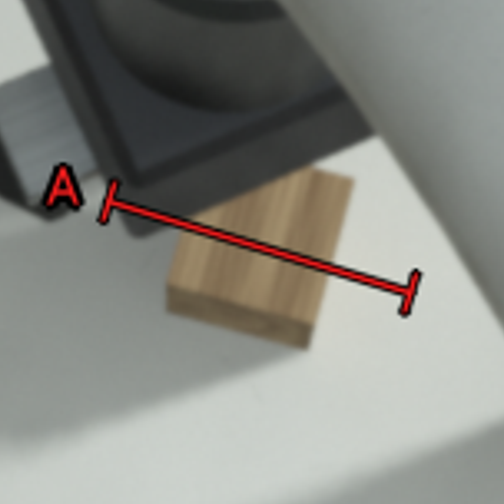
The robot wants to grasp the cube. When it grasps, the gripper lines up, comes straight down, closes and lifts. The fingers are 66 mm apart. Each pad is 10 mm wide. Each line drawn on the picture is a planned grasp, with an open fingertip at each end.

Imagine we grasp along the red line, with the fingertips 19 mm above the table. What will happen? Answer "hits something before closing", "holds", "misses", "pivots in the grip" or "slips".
holds
